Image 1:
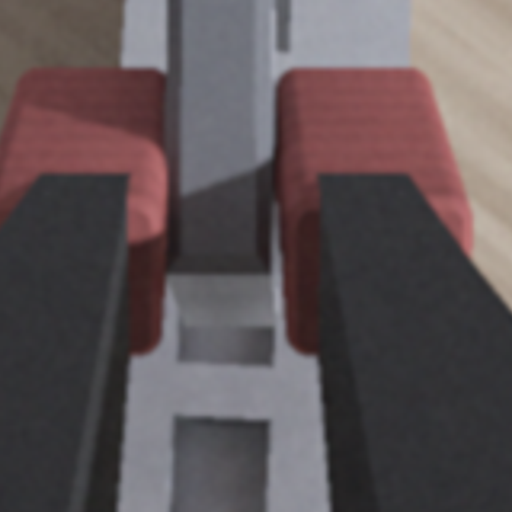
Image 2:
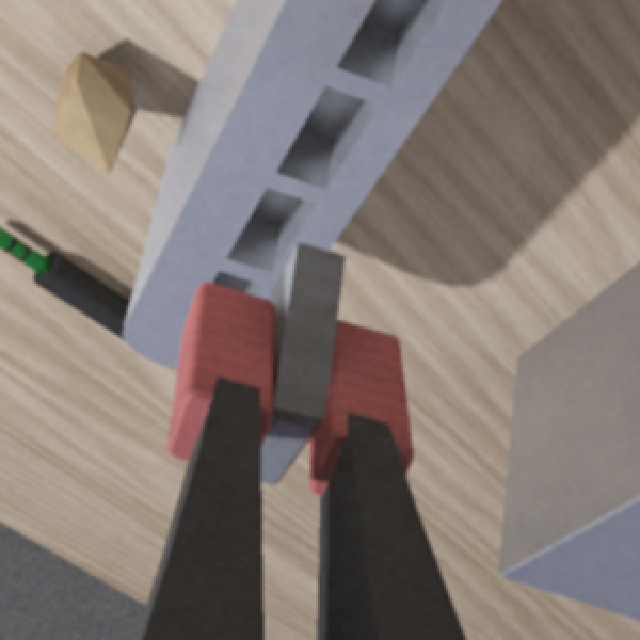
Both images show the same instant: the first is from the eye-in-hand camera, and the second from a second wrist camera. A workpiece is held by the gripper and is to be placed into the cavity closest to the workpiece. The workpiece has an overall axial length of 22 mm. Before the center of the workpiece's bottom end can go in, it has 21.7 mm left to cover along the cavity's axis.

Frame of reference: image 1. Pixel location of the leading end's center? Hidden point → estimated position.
[231, 183]
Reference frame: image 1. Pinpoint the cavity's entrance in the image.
[231, 230]
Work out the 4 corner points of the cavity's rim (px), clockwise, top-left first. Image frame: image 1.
[190, 96], [286, 101], [273, 367], [175, 362]
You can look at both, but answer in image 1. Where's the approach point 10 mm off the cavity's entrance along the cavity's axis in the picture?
[232, 204]
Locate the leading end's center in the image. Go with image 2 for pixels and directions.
[300, 282]
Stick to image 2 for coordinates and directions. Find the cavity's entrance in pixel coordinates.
[325, 140]
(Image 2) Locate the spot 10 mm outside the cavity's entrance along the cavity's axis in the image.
[313, 204]
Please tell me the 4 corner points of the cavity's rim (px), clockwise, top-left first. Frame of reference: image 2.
[325, 85], [379, 105], [325, 189], [275, 172]
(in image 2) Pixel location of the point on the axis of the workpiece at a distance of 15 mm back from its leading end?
[283, 396]
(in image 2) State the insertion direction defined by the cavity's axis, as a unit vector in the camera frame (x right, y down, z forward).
[0.14, -0.84, 0.53]
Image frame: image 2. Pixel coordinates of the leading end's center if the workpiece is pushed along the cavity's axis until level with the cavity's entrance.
[328, 136]
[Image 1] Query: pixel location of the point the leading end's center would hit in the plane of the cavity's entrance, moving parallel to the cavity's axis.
[230, 242]
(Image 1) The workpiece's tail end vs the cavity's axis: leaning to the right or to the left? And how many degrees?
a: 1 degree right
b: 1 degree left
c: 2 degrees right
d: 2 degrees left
d
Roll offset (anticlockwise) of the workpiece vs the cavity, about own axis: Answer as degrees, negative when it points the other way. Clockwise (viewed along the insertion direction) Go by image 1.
3
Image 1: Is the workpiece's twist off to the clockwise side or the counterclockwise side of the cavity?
counterclockwise
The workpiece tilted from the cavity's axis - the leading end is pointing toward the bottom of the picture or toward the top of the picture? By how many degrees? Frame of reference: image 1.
0 degrees
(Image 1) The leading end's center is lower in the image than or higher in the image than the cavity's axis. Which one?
Lower
